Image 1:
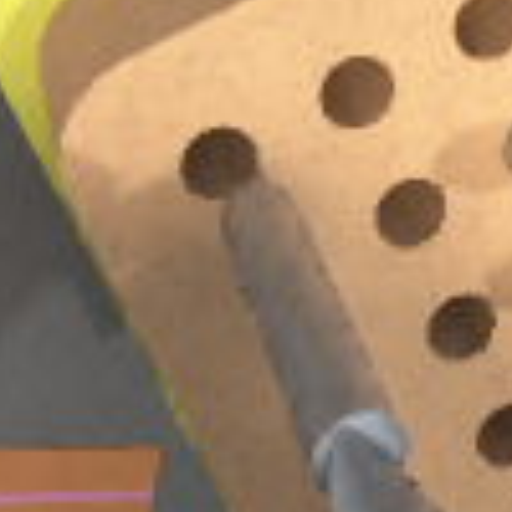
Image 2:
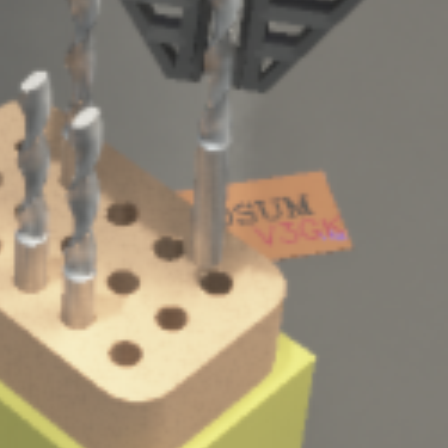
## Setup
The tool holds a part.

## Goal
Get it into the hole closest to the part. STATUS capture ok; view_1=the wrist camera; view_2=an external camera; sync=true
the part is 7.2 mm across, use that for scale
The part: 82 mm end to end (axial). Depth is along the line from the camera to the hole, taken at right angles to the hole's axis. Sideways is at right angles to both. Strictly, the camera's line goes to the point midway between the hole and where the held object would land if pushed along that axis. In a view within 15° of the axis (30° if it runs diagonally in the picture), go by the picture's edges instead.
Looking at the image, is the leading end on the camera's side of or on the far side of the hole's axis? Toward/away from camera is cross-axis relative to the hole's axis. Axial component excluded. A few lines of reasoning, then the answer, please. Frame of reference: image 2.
Image 2: leading end at (205, 258), hole at (216, 283)
Image 1: leading end at (257, 213), hole at (220, 164)
Let g be the gap along the axis, d the offset away from image 2's camera, and s the offset to the right in image 2
s ≈ -2.9 mm
In image 2 it looks 5.0 mm out along the axis: 0.66 g + 0.75 d = 5.0
In image 1 it looks 1.3 mm across the axis (right is positive): -0.76 d - 0.64 s = 1.3
Solving: g = 6.7 mm, d = 0.7 mm
So: far side
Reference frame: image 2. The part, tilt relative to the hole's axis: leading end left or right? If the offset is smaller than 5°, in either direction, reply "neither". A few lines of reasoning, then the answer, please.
Leading end at (205, 258)
50 mm back along its center line: (217, 89)
If it were straight, that would be at (222, 95)
The difference has a component of 5.2 px left
At about 4.88 px/mm, that's 5.2 / 4.88 = 1.1 mm
Its rear end leans asin(1.1 / 50) = 1° that way, so its leading end points right
So: neither
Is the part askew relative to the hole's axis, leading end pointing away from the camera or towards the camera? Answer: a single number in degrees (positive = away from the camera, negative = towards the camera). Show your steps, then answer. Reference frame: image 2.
Leading end at (205, 258)
50 mm back along its center line: (217, 89)
If it were straight, that would be at (222, 95)
The difference has a component of 6.4 px away from the camera
At about 3.39 px/mm, that's 6.4 / 3.39 = 1.9 mm
Its rear end leans asin(1.9 / 50) = 2° that way, so its leading end points towards the camera
So: -2
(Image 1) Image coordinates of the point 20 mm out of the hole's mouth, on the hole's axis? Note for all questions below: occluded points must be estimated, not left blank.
(263, 264)
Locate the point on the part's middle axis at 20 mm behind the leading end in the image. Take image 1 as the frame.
(307, 333)
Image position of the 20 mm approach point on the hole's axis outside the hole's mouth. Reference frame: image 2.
(222, 221)
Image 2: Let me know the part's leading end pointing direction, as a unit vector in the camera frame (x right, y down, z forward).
[-0.01, 0.69, 0.72]
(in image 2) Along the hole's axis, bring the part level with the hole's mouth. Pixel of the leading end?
(203, 279)
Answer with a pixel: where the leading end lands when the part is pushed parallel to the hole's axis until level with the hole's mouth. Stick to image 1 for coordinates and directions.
(242, 181)
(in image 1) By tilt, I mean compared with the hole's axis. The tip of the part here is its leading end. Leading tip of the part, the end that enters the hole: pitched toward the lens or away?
Toward the lens
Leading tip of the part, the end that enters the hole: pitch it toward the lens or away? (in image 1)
Away
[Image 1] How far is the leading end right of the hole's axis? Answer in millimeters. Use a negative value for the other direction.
+1.2
